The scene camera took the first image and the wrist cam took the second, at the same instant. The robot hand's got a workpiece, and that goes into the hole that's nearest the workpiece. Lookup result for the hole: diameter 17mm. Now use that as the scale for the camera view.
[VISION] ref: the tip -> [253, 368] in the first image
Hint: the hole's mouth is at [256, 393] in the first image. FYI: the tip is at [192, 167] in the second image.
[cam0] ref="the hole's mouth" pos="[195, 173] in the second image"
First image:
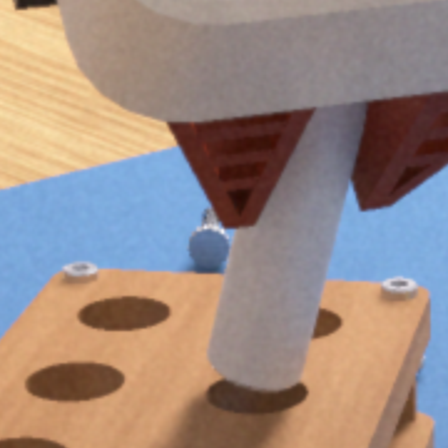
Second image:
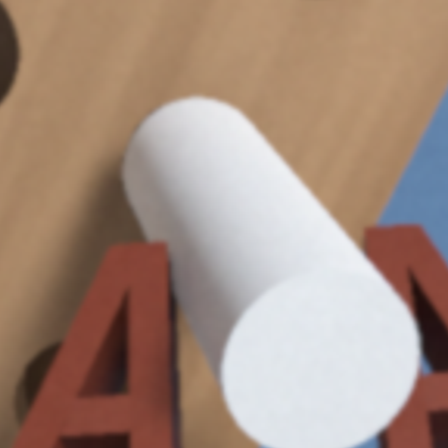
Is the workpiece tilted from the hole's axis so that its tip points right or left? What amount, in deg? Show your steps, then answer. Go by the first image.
Tip at [253, 368]
30 mm back along its center line: [292, 204]
If it were straight, that would be at [245, 193]
The difference has a component of 46.3 px right
At about 6.19 px/mm, that's 46.3 / 6.19 = 7.5 mm
Its rear end leans asin(7.5 / 30) = 14° that way, so its tip points left
Answer: Left, 14 degrees
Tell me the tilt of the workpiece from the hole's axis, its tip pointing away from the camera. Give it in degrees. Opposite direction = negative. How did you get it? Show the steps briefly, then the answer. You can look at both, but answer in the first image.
If it were straight, the workpiece would be seen about 68° from end-on
It's seen about 62° from end-on
Its rear end leans 68 - 62 = 6° closer to the camera, so its tip points farther from the camera
Answer: 6
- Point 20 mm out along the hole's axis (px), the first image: [251, 276]
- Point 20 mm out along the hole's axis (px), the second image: [188, 200]
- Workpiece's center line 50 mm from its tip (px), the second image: [307, 342]
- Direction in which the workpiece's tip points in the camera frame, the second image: [-0.23, -0.44, 0.87]
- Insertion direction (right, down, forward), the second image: [-0.01, -0.30, 0.95]
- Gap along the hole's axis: 3.8 mm
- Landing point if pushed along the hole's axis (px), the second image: [194, 163]
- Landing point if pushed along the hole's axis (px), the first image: [254, 390]
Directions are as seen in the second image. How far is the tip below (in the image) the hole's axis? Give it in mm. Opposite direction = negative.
-1.2
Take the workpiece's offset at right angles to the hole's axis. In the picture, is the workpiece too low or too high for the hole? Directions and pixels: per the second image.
It's too high in the picture.
